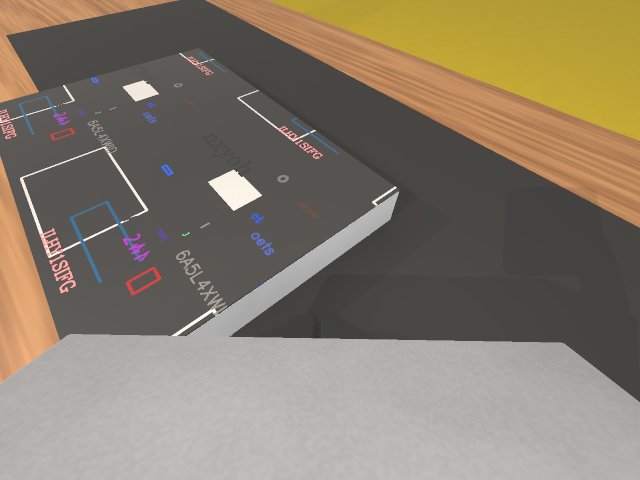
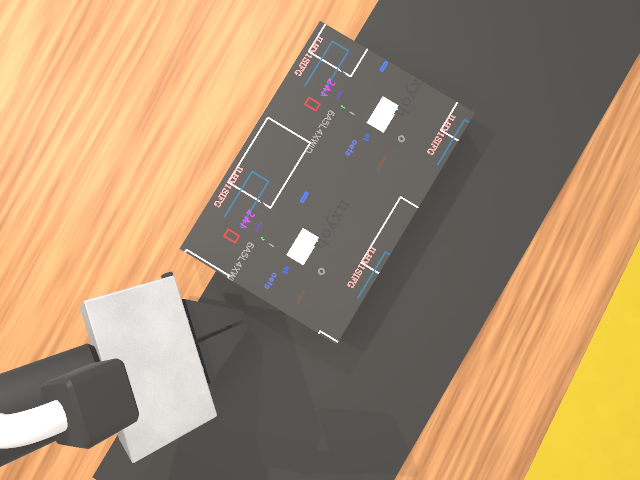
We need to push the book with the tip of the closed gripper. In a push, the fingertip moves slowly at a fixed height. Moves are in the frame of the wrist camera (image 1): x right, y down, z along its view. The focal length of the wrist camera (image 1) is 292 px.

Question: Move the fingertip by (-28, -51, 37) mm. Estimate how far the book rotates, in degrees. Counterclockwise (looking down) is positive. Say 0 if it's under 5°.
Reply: 7
